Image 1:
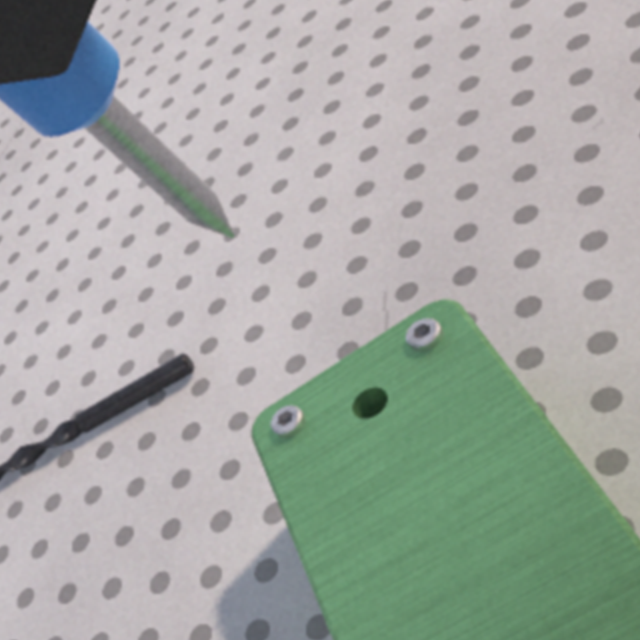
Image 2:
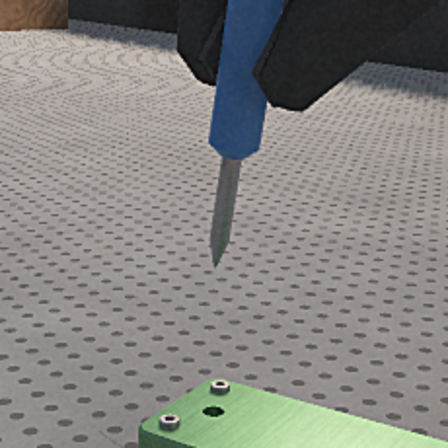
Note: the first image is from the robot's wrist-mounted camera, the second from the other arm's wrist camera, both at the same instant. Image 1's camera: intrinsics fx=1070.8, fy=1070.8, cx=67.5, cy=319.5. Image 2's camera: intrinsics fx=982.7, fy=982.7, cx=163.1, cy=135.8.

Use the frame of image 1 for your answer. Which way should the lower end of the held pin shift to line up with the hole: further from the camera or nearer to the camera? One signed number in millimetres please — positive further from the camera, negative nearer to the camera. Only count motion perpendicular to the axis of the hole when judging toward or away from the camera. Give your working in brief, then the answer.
Image 1: tip at (232, 236), hole at (369, 403)
Image 2: tip at (215, 266), hole at (213, 411)
Let g be the gap along the axis, d the offset away from image 1's camera, and s the offset to the right in image 1
s ≈ 0.0 mm
In image 1 it looks 21.8 mm out along the axis: 0.71 g + 0.71 d = 21.8
In image 2 it looks 0.1 mm across the axis (right is positive): -0.91 d + 0.41 s = 0.1
Solving: g = 30.8 mm, d = -0.1 mm
Final answer: 0.1
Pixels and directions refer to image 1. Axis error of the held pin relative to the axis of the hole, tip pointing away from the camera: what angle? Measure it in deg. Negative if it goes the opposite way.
11
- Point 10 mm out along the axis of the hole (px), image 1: (329, 353)
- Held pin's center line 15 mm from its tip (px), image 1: (148, 158)
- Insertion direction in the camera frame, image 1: [0.61, 0.60, 0.52]
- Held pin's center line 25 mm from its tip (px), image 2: (233, 150)
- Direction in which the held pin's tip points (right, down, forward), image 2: [-0.12, 0.93, 0.34]
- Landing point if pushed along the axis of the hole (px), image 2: (213, 411)
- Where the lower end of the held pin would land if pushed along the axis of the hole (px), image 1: (370, 403)
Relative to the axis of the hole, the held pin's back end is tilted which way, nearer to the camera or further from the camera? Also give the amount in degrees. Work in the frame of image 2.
9 degrees nearer
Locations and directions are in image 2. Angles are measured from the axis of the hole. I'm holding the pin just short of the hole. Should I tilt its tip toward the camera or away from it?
Toward the camera.
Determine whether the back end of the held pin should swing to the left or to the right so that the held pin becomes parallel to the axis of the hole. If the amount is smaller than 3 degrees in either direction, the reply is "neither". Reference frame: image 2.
Left
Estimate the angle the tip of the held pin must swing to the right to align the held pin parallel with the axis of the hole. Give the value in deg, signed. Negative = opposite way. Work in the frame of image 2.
7
